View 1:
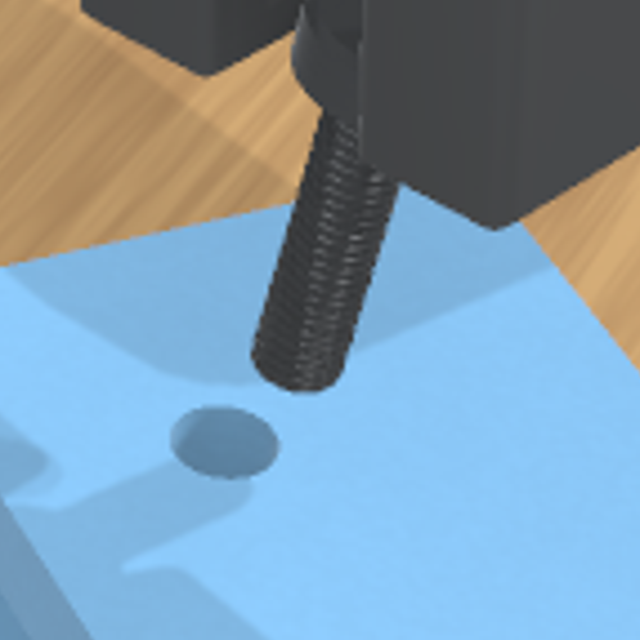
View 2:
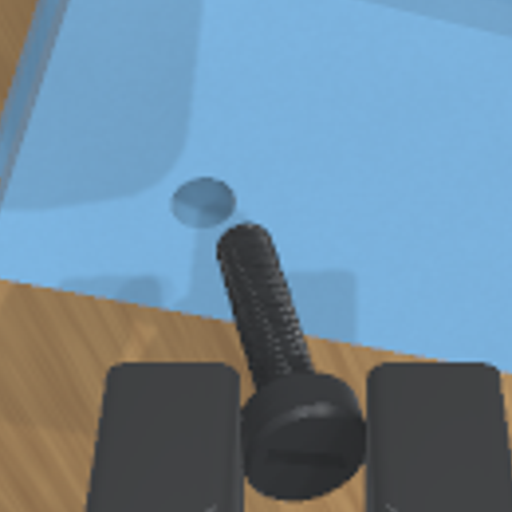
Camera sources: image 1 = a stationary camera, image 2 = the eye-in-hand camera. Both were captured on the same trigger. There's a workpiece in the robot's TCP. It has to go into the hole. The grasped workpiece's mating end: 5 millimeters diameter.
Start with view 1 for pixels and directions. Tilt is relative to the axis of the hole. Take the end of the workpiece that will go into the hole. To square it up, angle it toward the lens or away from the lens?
Toward the lens
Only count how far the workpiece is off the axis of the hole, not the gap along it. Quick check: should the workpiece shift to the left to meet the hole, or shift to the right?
It should shift to the left.
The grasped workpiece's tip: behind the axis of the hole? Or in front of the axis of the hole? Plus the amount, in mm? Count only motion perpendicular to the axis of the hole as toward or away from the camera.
1.1 mm in front
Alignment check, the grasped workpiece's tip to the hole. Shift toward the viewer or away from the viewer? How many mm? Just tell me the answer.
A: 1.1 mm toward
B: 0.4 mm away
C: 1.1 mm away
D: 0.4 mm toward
C
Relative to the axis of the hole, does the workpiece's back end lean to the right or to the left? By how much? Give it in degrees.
6° right
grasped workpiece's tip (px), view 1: x=295, y=362
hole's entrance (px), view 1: x=224, y=442
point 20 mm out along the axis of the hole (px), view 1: x=265, y=142
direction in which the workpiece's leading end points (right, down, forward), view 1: [-0.21, 0.64, 0.74]
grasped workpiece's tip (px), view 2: x=243, y=244
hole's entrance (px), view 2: x=203, y=203
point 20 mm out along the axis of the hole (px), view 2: x=216, y=370
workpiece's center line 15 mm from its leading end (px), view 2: x=281, y=370
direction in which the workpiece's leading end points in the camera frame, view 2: [-0.24, -0.46, 0.86]
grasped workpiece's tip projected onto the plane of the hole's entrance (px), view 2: x=237, y=191
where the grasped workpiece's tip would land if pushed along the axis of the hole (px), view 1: x=280, y=463
